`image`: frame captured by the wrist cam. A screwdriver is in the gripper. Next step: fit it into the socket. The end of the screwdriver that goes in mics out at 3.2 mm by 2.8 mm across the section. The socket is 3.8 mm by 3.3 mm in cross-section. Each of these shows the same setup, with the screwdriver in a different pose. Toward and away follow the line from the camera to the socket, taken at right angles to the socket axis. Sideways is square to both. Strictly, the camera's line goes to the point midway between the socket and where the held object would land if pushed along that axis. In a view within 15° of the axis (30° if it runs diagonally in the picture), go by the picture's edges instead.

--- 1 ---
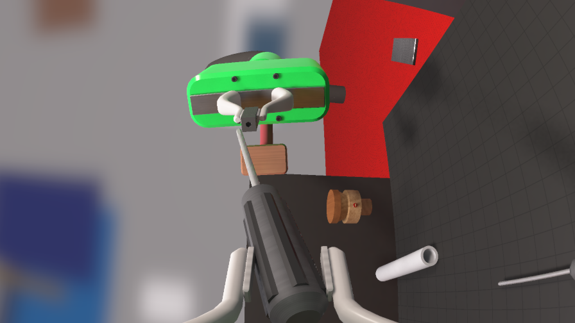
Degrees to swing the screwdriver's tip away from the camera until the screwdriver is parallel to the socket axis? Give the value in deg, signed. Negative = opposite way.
-6

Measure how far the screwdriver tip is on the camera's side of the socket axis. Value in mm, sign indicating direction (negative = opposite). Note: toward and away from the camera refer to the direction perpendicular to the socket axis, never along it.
+2.4

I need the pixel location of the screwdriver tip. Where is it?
x=238, y=130

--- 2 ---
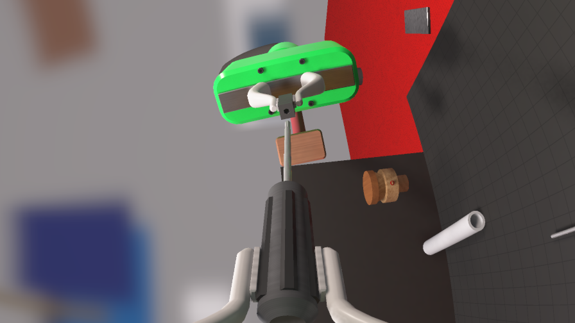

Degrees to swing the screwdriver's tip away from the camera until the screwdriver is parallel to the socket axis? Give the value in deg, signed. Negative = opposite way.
0

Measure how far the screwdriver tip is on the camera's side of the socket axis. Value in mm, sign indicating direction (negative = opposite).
-1.0

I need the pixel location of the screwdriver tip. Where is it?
x=287, y=122

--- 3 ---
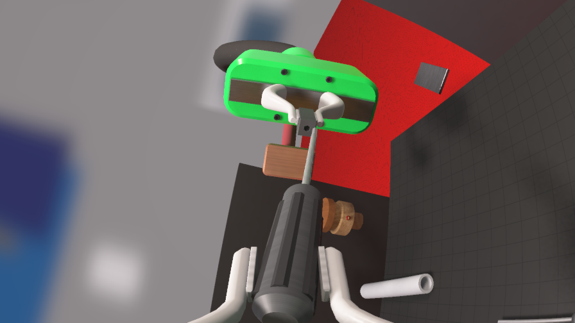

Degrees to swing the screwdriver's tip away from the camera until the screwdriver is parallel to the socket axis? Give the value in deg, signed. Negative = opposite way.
-4

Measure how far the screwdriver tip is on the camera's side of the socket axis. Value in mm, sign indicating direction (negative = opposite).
-1.4

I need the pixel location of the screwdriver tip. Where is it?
x=315, y=129

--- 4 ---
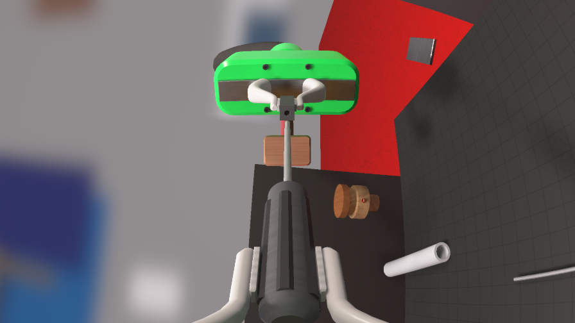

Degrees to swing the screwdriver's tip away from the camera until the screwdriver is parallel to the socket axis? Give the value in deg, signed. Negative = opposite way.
0

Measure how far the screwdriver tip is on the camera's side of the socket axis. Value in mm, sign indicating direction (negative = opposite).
0.0

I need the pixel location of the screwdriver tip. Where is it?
x=287, y=123

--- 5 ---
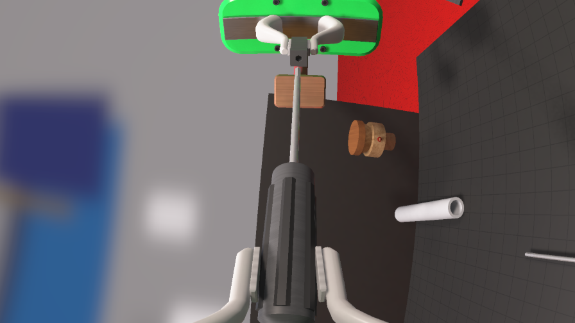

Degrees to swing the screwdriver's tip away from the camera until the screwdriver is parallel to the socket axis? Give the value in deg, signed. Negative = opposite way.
+3

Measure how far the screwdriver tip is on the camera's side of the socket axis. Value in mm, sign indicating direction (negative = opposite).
-2.4

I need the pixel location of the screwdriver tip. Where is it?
x=298, y=69

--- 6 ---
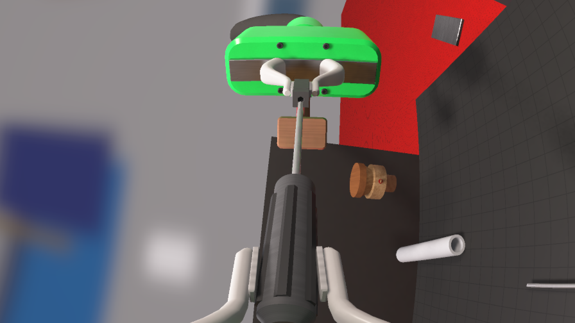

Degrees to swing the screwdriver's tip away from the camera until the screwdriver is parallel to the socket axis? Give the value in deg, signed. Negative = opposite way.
0

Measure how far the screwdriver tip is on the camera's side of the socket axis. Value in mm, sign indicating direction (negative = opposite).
0.0

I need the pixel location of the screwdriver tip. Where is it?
x=300, y=103

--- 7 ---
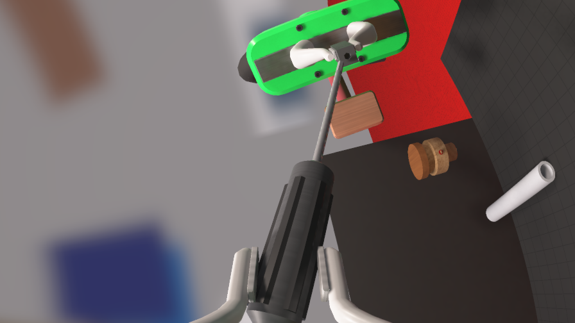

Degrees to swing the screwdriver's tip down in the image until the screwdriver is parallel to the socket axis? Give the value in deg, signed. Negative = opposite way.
+21

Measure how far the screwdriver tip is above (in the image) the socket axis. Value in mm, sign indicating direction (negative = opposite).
-3.3

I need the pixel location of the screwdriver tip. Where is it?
x=341, y=62

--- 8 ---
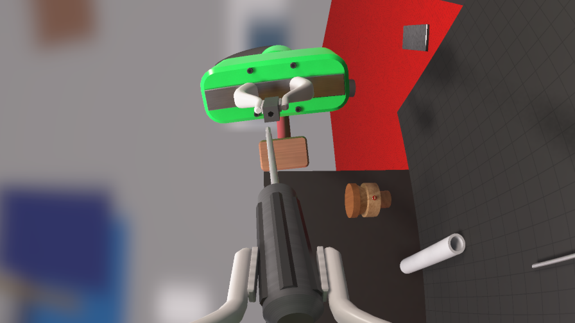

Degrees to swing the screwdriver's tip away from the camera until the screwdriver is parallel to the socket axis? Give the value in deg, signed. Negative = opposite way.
-2

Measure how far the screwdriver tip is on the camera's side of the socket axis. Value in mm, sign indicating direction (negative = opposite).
-5.2

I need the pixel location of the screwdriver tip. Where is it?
x=268, y=128
